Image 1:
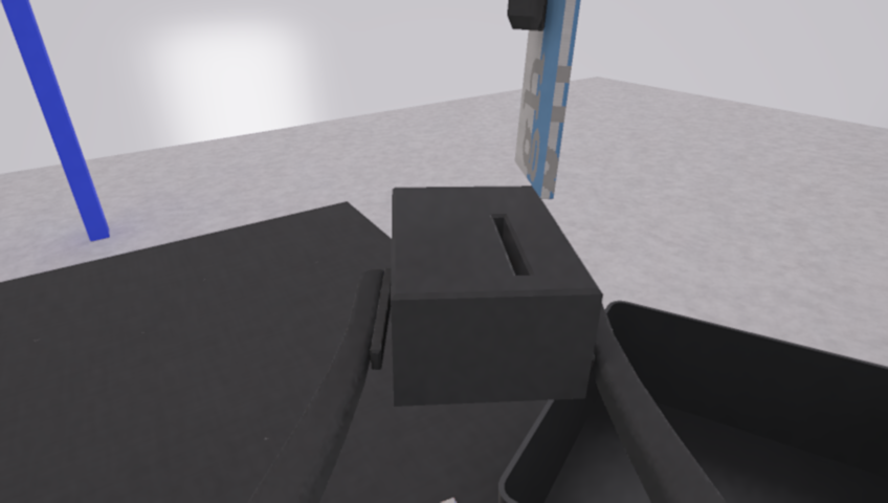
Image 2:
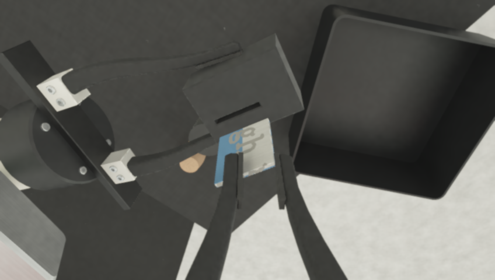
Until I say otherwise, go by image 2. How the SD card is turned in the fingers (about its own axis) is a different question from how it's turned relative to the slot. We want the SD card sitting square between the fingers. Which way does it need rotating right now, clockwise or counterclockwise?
It needs rotating clockwise, by 27°.
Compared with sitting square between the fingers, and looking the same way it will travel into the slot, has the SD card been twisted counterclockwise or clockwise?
counterclockwise
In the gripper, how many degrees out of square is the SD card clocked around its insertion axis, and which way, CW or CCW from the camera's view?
27° CCW
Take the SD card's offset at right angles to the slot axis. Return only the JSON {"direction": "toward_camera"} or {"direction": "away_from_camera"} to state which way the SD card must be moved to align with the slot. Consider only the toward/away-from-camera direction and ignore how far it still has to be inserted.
{"direction": "toward_camera"}
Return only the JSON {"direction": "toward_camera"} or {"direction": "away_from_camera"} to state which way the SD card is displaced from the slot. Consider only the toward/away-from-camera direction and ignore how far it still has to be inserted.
{"direction": "away_from_camera"}
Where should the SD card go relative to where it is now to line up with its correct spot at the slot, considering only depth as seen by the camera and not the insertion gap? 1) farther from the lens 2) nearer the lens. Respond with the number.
2
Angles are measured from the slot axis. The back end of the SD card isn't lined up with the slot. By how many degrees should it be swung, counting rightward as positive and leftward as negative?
-4°
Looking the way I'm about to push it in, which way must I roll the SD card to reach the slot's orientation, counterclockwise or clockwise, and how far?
Counterclockwise, 2°.
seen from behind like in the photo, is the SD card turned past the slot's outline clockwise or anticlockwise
clockwise
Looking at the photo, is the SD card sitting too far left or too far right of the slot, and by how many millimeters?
Too far right, 5 mm
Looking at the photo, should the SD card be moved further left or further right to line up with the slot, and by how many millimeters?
Further left, 5 mm
